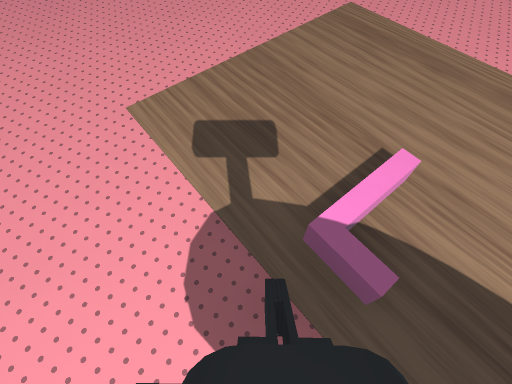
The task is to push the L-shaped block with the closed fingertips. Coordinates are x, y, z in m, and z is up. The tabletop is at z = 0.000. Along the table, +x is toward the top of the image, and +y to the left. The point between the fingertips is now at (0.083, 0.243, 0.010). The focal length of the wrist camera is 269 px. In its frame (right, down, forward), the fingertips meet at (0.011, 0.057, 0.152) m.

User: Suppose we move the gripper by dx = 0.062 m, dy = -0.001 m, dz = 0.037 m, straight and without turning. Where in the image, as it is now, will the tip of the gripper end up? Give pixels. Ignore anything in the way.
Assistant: (277, 165)

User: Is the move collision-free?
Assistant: Yes.

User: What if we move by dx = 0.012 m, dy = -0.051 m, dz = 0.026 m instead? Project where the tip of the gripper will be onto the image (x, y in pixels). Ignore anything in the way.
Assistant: (376, 258)

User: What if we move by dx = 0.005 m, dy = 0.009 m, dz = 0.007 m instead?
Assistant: (259, 281)

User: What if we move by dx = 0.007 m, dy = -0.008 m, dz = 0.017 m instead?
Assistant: (291, 272)
